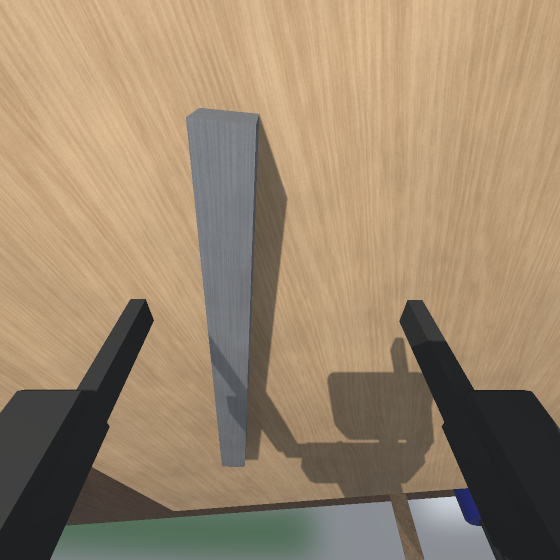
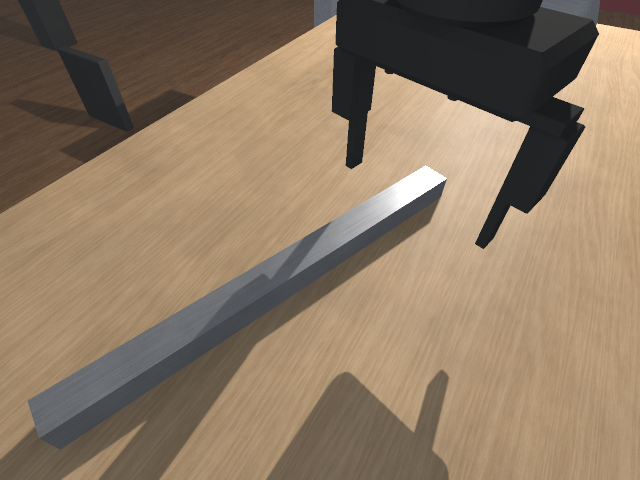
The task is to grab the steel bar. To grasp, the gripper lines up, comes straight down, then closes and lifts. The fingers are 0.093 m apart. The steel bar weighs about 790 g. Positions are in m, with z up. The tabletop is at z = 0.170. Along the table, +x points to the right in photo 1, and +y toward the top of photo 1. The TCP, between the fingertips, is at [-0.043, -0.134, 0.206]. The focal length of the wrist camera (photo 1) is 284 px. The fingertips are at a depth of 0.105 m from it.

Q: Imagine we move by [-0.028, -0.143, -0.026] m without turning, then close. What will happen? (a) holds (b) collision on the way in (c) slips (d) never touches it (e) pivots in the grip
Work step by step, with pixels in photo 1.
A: Open fingertips: [179, 419] and [302, 419]
Their height above the table: 0.010 m
Way in: clear.
The fingers overlap it by 0.008 m from their tips.
Width at the pads: 0.020 m
Once gripped, the pads press on it head-on.
Weight: about 790 g
Center of mass: [232, 369], 0.063 m horizontally from the middle of where it's gripped
That's more twist than the pads can resist.
Answer: e
